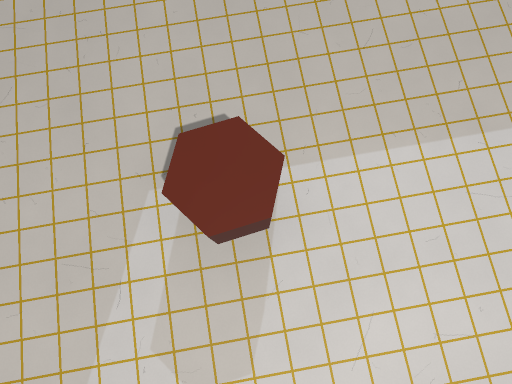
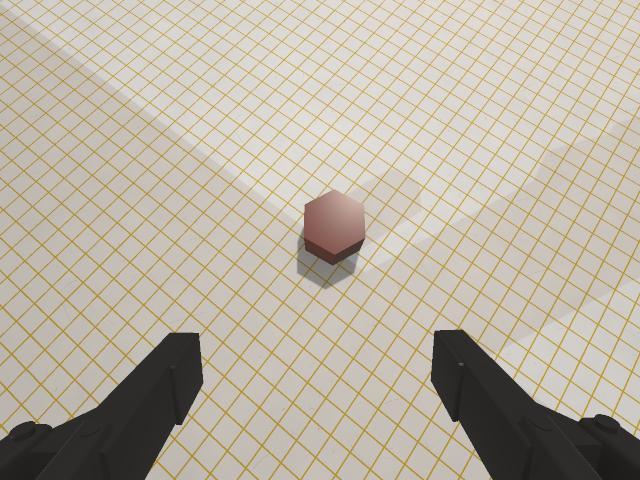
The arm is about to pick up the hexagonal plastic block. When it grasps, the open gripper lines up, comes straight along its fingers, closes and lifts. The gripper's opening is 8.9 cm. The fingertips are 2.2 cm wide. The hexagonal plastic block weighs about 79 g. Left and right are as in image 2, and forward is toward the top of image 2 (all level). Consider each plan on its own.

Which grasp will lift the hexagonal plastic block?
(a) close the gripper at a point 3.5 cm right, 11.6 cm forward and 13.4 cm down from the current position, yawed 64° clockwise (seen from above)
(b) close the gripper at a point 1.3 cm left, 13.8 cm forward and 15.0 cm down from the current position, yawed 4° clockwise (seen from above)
(a)
